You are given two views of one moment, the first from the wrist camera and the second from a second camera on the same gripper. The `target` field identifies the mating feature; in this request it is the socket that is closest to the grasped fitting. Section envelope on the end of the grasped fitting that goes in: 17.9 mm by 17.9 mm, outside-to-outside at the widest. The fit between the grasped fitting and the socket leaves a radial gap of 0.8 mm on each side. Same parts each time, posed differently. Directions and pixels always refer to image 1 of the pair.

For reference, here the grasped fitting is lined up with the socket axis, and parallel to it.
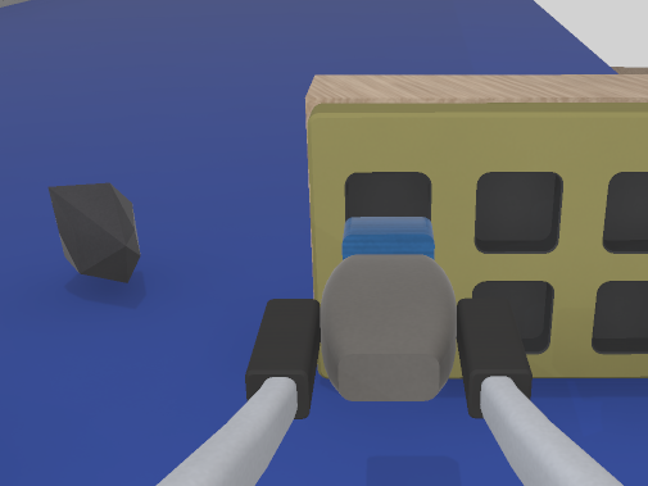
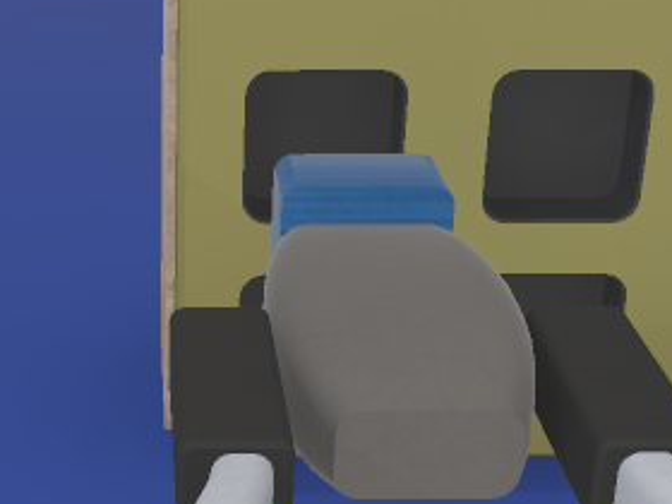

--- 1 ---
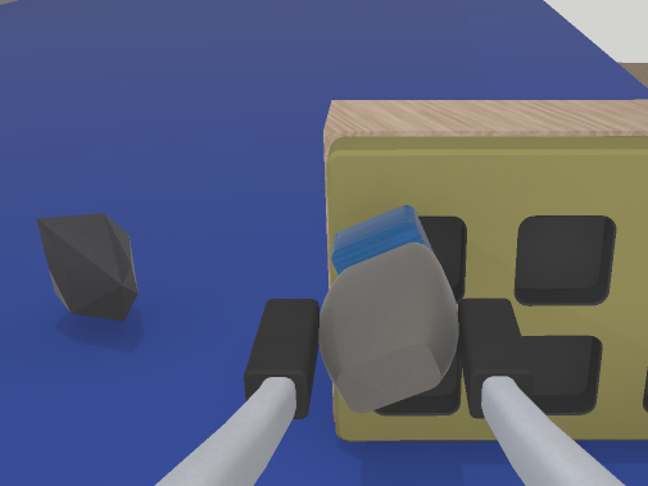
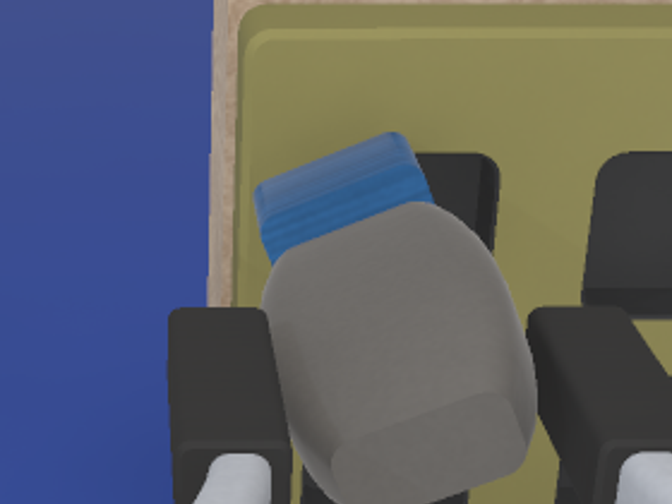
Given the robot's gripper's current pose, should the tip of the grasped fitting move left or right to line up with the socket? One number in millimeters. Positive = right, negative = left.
+6.0
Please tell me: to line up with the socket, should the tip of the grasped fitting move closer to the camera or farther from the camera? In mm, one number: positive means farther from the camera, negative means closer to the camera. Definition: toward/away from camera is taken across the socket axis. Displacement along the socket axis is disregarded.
+2.3
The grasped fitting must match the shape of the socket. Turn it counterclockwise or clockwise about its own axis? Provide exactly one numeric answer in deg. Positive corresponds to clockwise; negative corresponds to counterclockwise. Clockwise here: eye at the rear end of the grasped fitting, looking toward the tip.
+23
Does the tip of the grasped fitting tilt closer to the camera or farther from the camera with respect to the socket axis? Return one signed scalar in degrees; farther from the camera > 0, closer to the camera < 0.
0
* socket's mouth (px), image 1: [417, 262]
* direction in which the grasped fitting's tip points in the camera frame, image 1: [-0.01, -0.44, 0.90]

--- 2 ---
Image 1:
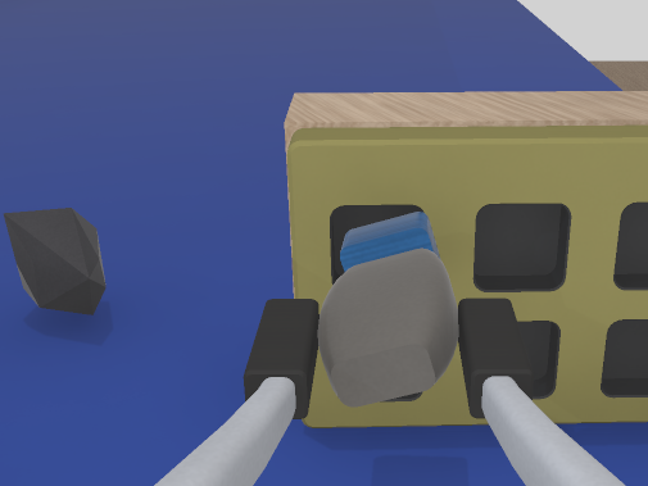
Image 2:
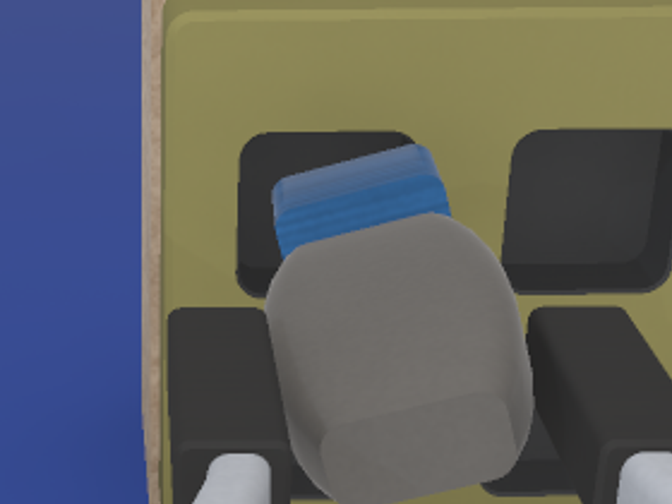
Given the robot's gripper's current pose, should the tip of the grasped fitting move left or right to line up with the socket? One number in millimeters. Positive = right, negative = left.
-3.7
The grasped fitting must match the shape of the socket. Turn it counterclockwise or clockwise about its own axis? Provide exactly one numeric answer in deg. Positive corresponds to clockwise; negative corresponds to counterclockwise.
+16
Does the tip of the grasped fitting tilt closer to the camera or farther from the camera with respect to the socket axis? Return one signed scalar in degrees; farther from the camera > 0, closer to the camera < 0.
+2
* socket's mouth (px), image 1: [378, 250]
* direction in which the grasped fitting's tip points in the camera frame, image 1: [0.04, -0.42, 0.91]

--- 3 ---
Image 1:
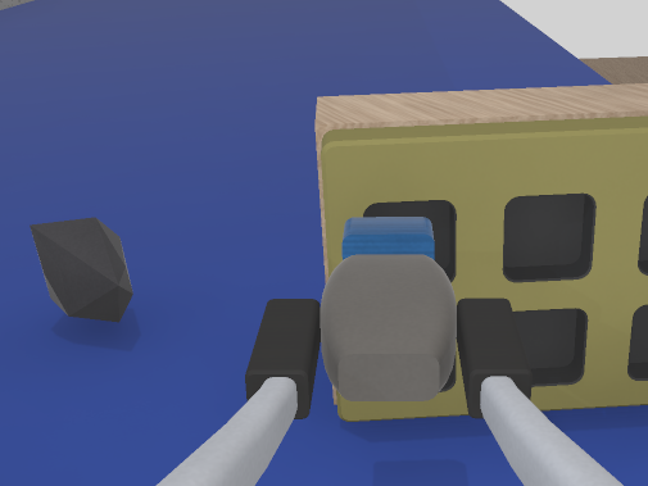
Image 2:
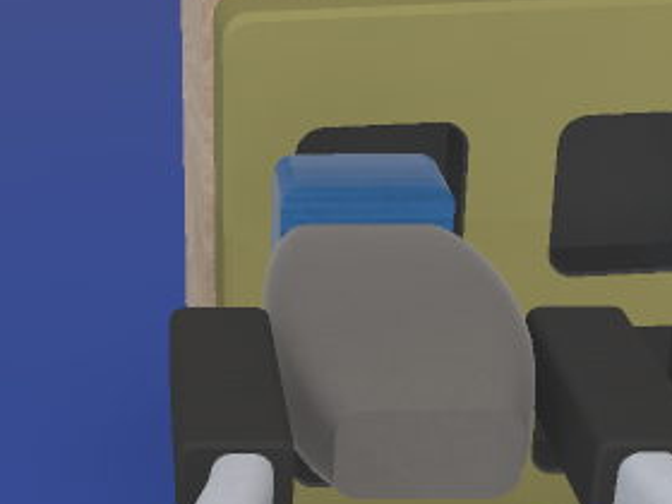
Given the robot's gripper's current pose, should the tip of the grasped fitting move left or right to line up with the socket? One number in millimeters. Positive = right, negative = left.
+5.1
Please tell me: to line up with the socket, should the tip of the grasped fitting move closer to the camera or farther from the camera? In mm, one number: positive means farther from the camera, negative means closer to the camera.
+2.6
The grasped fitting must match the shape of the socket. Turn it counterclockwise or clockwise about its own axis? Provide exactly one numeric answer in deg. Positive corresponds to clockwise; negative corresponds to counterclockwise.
-1
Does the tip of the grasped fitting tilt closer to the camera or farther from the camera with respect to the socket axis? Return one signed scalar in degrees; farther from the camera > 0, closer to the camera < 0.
+1
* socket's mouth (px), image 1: [410, 245]
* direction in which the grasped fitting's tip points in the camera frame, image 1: [-0.01, -0.43, 0.90]

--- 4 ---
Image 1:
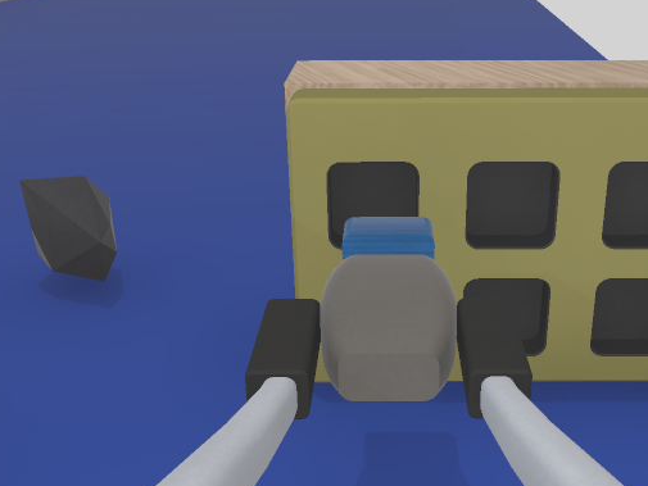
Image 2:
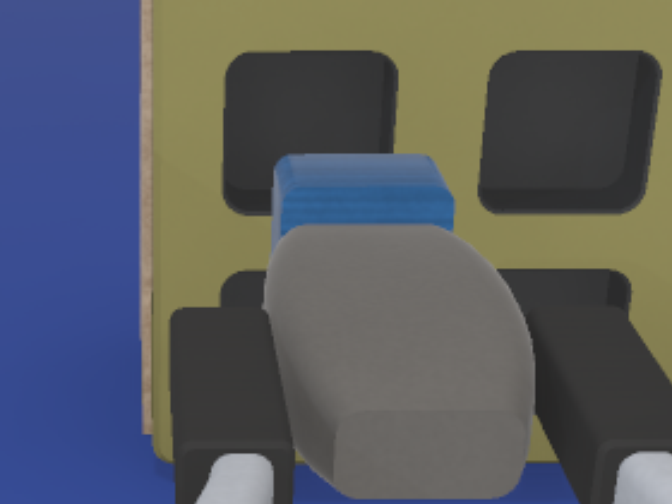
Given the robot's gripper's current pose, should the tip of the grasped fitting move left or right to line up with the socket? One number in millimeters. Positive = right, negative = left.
-3.5
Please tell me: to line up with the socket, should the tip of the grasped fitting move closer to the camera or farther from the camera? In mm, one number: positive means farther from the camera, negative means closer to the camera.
-5.5
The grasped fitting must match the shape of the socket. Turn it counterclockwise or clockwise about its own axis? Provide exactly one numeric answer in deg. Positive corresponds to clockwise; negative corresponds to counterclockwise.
0
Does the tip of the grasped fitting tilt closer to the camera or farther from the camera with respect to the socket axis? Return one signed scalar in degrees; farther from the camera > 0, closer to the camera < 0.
0
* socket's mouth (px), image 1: [373, 206]
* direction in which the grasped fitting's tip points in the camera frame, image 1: [-0.01, -0.43, 0.90]

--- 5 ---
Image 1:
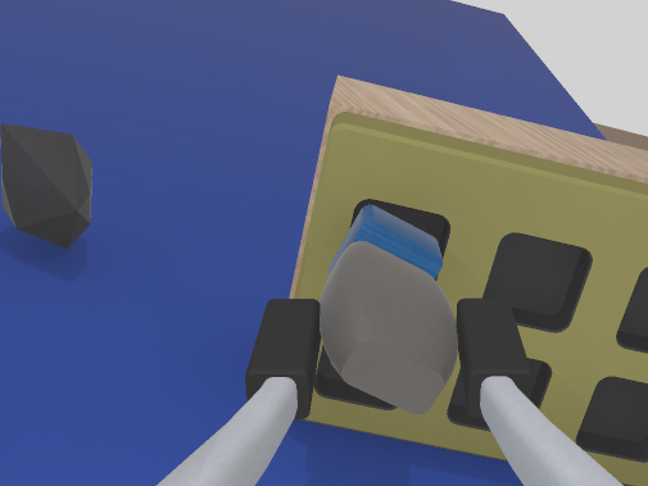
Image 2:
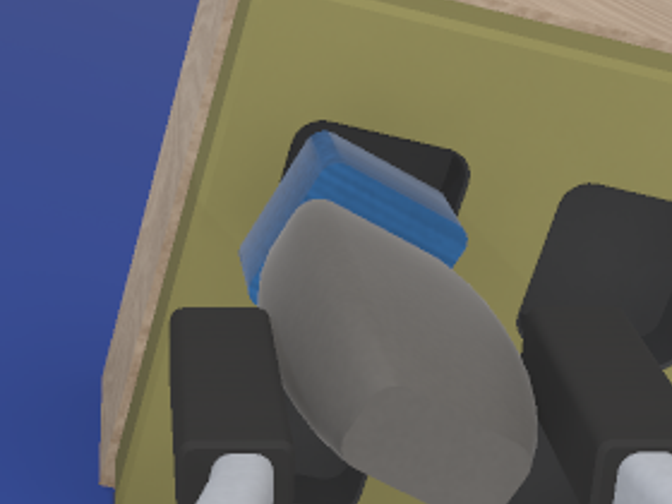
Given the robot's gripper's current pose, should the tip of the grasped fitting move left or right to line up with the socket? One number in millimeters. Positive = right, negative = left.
+2.4
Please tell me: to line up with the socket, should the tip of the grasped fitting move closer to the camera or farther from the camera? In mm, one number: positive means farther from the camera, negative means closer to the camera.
-0.6
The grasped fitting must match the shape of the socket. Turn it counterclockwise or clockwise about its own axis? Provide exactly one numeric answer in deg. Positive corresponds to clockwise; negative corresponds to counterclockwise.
-16
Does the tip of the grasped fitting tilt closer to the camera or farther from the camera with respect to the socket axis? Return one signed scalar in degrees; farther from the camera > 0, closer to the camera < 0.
0
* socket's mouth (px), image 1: [394, 252]
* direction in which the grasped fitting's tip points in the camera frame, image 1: [-0.04, -0.43, 0.90]
